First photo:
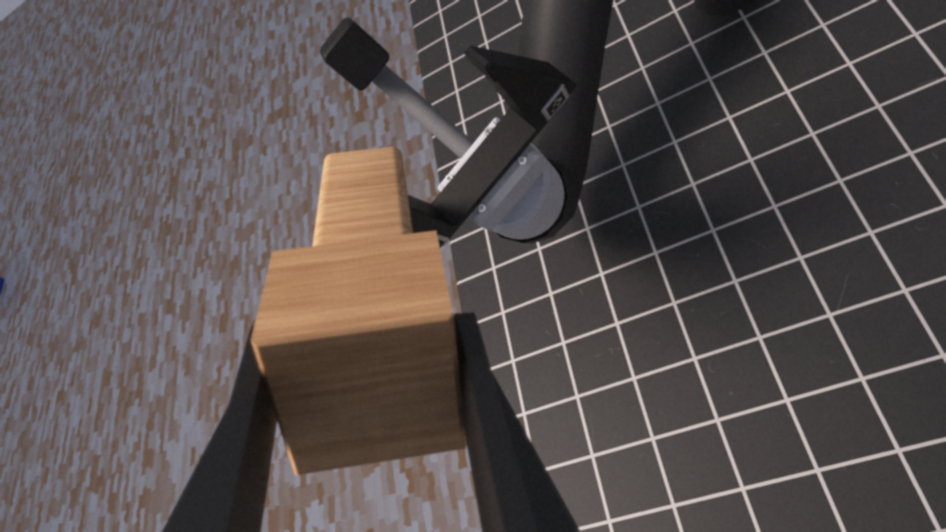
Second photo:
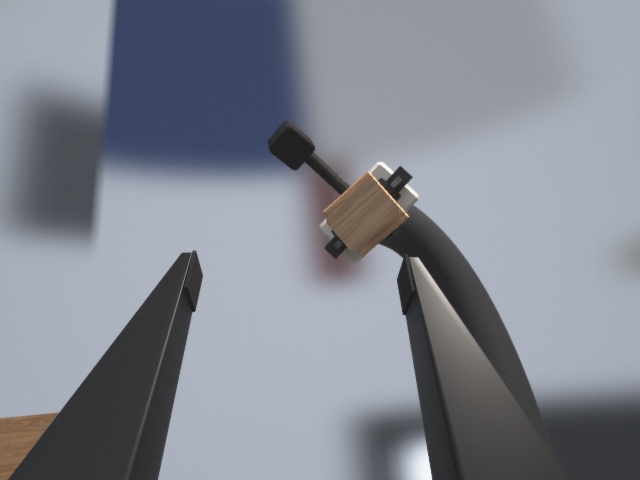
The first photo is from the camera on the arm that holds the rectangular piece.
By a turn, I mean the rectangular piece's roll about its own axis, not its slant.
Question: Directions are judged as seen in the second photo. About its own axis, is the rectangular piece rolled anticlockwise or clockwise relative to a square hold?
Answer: clockwise
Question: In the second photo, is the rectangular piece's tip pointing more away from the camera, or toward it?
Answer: toward
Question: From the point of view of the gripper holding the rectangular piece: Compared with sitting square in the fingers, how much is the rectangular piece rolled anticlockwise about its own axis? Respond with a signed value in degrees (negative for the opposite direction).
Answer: 6
